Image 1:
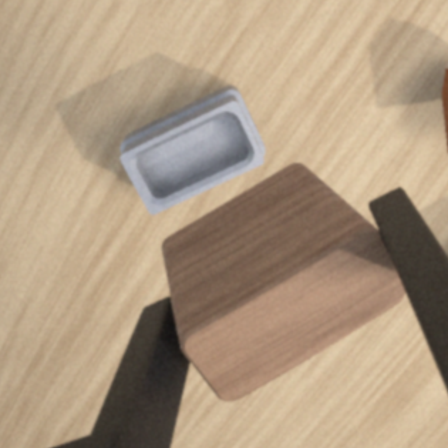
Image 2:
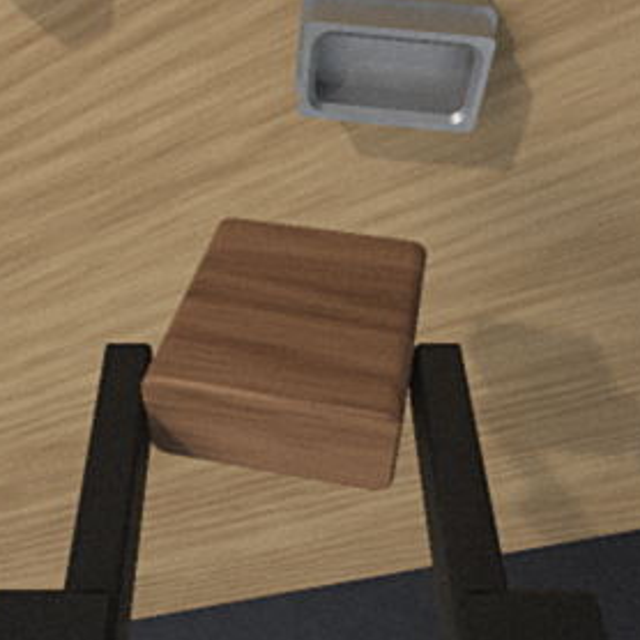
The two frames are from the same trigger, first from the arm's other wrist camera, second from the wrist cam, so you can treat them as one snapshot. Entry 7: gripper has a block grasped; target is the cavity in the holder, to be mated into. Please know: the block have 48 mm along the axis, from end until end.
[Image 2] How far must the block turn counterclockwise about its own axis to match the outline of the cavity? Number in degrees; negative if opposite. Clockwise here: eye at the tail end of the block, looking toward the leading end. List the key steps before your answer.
Across its leading end, its midline runs from [222, 252] to [419, 279]
Matched to the cavity, that would run from [222, 247] to [418, 284]
So it's rolled about 3° counterclockwise
Answer: -3
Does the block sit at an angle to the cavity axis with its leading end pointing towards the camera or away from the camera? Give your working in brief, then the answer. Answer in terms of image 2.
If it were straight, the block would be seen about 39° from end-on
It's seen about 37° from end-on
Its tail end leans 39 - 37 = 2° towards the camera, so its leading end points away from the camera
Answer: away
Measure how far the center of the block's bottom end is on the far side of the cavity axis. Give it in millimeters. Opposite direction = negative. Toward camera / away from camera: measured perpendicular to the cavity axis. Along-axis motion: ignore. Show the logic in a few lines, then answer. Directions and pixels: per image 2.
Image 2: leading end at [319, 265], cavity at [392, 79]
Image 1: leading end at [246, 229], cavity at [192, 159]
Let g be the gap along the axis, d the offset away from image 2's camera, and s the offset to the right in image 2
s ≈ -16.5 mm
In image 2 it looks 35.0 mm out along the axis: 0.44 g + 0.89 d + 0.07 s = 35.0
In image 1 it looks 16.9 mm out along the axis: 0.27 g - 0.77 d + 0.58 s = 16.9
Solving: g = 88.8 mm, d = -3.3 mm
Answer: -3.3
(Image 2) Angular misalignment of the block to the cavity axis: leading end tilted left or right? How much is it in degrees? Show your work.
Leading end at [319, 265]
30 mm back along its center line: [289, 362]
If it were straight, that would be at [311, 370]
The difference has a component of 21.1 px left
At about 5.52 px/mm, that's 21.1 / 5.52 = 3.8 mm
Its tail end leans asin(3.8 / 30) = 7° that way, so its leading end points right
Answer: 7° right
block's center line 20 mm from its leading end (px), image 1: [263, 260]
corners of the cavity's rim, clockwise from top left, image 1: [131, 160], [231, 113], [252, 158], [155, 203]
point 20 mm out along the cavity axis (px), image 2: [393, 114]
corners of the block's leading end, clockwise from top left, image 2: [221, 216], [425, 243], [413, 313], [224, 285]
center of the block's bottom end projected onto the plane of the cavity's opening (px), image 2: [334, 69]
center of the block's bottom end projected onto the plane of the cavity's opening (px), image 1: [231, 144]
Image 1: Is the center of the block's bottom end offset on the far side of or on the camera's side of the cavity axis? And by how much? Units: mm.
5.4 mm to the camera's side
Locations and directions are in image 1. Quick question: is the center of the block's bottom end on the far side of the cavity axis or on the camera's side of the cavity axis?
camera's side
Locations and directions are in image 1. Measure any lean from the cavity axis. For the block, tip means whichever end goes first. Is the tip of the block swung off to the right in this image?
No.
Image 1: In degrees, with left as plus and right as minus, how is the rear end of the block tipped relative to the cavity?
-8°
